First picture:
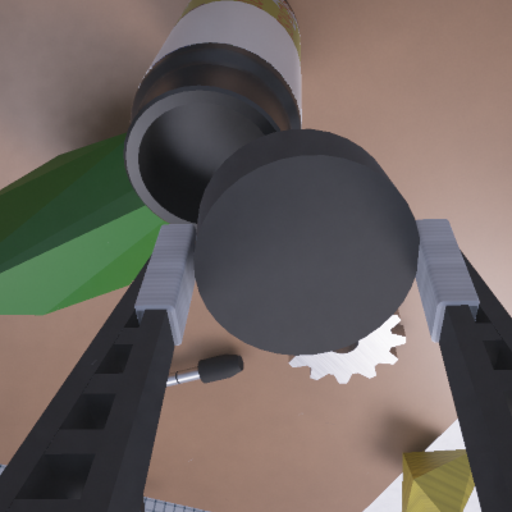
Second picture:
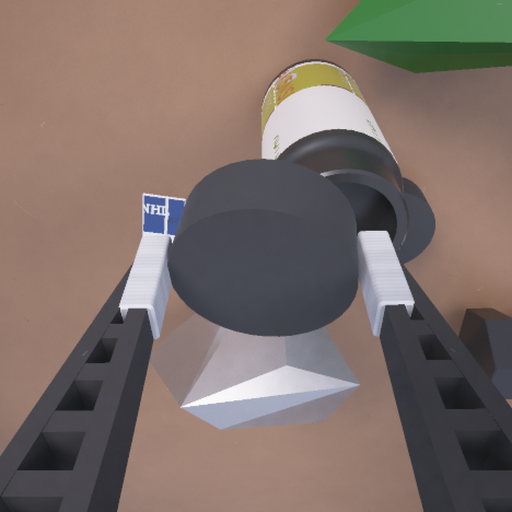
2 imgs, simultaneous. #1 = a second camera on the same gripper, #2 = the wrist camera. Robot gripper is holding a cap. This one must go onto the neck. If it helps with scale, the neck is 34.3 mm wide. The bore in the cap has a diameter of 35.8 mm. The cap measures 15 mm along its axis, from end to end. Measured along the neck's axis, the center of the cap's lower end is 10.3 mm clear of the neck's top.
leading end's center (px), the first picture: (298, 227)
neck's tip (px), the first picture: (207, 169)
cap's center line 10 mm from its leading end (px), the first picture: (304, 250)
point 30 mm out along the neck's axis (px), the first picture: (184, 259)
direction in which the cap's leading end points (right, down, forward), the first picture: [-0.09, -0.48, 0.87]
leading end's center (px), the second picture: (268, 230)
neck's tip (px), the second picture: (340, 232)
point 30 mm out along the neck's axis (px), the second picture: (360, 314)
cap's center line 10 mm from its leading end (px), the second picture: (263, 262)
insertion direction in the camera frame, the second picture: [0.02, -0.62, 0.79]
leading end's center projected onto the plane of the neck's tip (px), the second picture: (267, 207)
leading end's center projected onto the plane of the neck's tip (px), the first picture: (298, 199)
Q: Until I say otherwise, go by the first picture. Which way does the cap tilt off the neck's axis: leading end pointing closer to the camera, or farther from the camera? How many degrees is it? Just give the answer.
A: 10° farther
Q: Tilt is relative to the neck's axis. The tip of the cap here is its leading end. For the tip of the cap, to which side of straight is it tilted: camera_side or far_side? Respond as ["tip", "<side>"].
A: ["tip", "far_side"]
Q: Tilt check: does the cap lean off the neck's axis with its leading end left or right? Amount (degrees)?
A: 5° left
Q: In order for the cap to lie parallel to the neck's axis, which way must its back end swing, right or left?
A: left
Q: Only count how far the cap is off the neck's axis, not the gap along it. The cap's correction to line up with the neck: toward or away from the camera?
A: Toward
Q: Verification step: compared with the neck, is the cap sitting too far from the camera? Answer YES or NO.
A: YES
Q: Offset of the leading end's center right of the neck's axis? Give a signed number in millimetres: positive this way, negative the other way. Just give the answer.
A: 19.4
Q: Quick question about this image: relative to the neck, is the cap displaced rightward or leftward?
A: It's displaced rightward.
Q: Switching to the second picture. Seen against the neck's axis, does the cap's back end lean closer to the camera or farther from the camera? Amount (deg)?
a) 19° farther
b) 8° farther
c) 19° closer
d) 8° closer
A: b
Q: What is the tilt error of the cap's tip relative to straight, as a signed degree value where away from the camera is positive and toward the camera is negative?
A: -8°
